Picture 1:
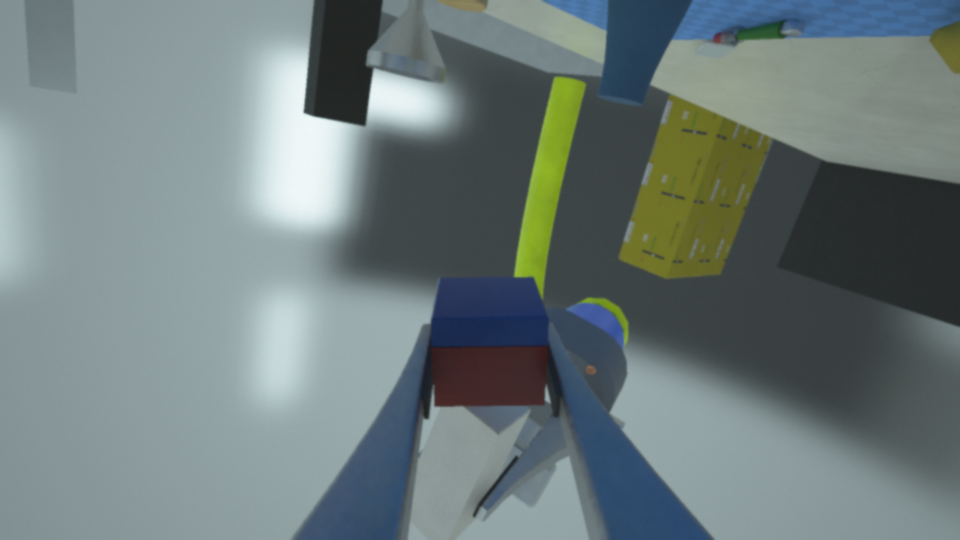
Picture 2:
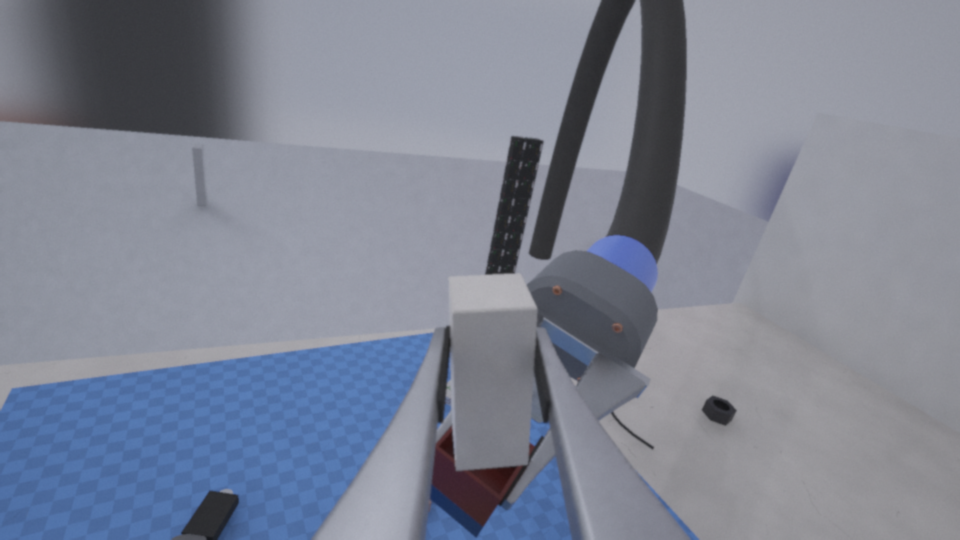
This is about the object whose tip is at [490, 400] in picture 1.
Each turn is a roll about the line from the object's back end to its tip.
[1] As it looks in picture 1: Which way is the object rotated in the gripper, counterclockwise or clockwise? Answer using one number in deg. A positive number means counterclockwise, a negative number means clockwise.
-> -6
